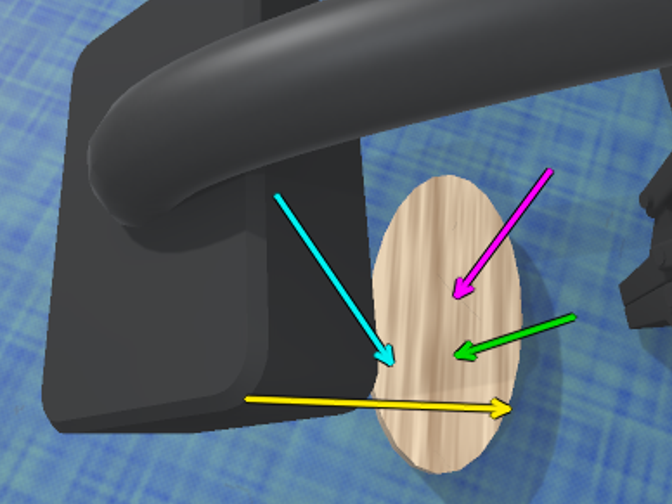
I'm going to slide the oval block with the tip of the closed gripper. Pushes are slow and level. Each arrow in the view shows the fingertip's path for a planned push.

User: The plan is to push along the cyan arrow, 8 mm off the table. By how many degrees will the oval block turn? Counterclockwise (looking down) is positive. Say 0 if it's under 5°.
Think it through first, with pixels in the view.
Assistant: The push goes from (277, 195) to (390, 362).
In the view, it goes mostly down.
The center of mass is at (441, 317).
The push's line passes left of the center of mass.
Pushing down, left of the center of mass, turns it counterclockwise.
Answer: 23
